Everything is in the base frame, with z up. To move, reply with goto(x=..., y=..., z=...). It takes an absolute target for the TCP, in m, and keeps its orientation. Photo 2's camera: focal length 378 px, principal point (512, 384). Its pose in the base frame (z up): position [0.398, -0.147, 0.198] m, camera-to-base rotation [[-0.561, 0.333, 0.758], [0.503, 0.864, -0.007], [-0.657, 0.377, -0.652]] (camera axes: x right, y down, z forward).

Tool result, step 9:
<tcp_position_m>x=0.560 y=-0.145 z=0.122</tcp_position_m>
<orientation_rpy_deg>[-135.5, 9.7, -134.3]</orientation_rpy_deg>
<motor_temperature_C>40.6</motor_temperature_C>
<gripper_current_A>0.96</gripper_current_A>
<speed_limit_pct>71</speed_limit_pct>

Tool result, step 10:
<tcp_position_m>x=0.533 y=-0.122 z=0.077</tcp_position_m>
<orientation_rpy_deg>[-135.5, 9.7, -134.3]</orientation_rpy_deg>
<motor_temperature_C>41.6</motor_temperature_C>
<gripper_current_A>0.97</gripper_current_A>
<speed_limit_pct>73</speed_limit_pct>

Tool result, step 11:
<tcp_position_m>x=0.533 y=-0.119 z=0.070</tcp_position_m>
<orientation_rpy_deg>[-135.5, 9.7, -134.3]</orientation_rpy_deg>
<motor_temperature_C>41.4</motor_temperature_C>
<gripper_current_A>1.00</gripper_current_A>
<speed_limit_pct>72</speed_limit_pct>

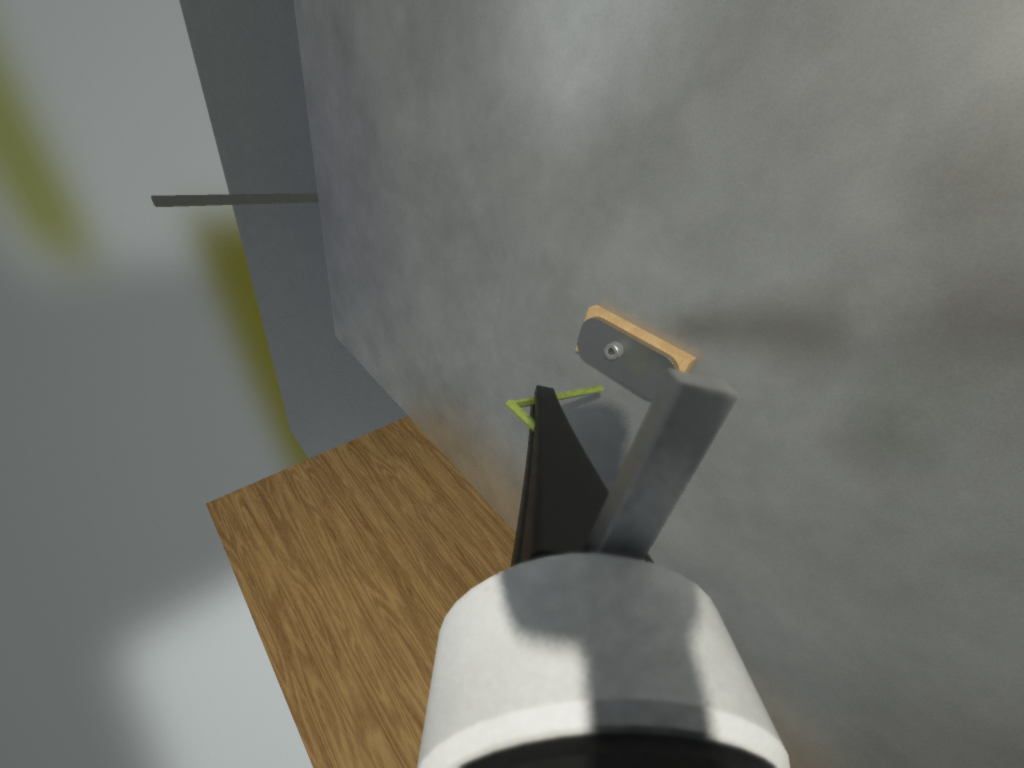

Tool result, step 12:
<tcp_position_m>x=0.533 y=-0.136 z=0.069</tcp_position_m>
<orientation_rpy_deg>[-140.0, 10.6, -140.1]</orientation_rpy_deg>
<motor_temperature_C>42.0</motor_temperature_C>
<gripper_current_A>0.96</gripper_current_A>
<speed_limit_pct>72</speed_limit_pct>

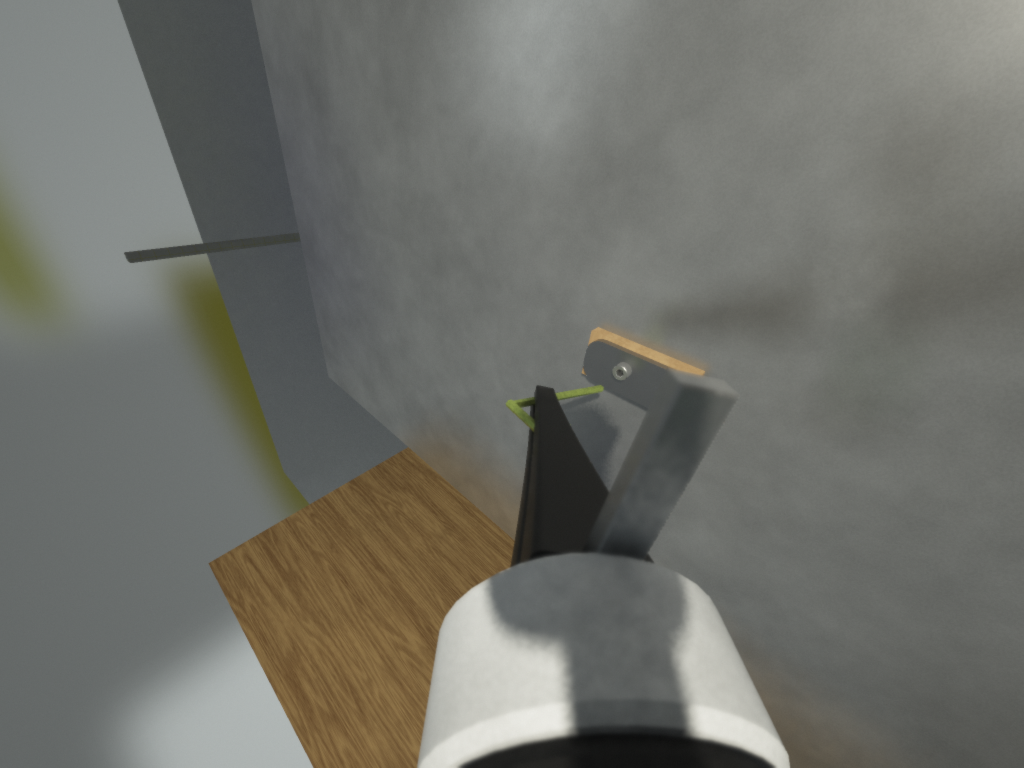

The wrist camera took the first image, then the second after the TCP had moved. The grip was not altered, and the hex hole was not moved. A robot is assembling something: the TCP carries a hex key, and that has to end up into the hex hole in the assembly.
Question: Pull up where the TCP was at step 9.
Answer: x=0.560 y=-0.145 z=0.122
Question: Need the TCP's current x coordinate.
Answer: 0.533 m
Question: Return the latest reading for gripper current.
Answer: 0.96 A
